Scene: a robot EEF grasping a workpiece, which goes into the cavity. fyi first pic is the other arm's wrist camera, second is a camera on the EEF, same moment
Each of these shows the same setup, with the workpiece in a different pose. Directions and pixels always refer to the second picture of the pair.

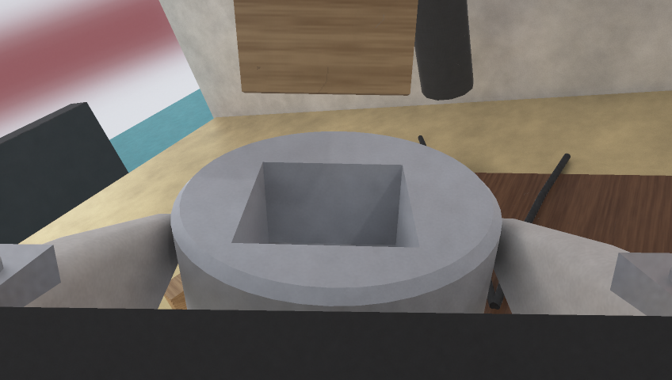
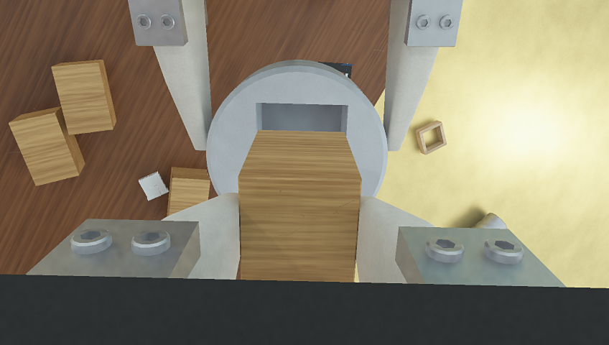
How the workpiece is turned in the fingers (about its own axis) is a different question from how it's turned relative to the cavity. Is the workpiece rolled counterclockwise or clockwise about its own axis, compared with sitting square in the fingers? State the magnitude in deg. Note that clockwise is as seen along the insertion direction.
0 deg
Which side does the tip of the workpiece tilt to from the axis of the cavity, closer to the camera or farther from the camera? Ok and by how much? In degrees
0 deg
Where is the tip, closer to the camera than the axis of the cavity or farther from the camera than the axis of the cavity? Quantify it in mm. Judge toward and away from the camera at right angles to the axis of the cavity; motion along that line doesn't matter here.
0 mm
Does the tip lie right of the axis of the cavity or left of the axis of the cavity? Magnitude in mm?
0 mm
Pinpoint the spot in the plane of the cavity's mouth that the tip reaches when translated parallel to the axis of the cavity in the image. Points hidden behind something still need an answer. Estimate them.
[300, 148]
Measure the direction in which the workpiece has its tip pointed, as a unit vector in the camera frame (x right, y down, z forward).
[0.00, -0.33, 0.94]

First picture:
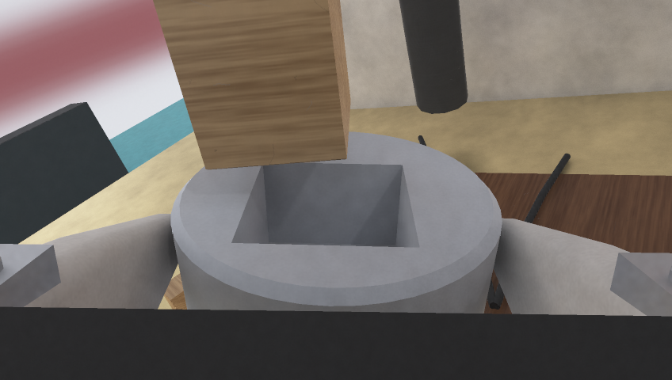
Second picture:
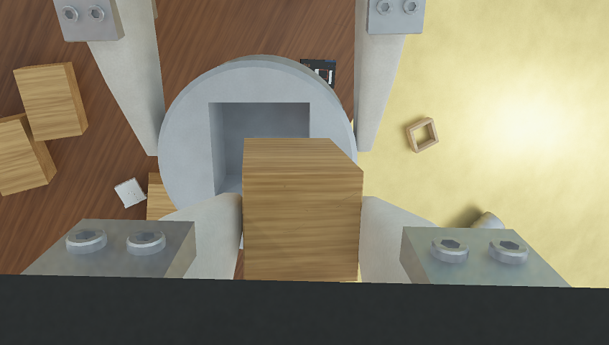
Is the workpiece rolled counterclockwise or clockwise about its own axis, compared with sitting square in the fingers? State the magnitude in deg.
0 deg
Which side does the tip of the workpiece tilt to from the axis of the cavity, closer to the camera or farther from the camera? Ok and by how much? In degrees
farther, 6 deg
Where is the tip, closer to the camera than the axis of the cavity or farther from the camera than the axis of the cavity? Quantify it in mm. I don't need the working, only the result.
farther, 4 mm
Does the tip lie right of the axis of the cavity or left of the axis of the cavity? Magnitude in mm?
right, 12 mm
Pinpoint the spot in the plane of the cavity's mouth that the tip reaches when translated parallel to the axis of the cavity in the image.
[288, 166]
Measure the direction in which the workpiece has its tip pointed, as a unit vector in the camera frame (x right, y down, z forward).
[-0.12, -0.25, 0.96]
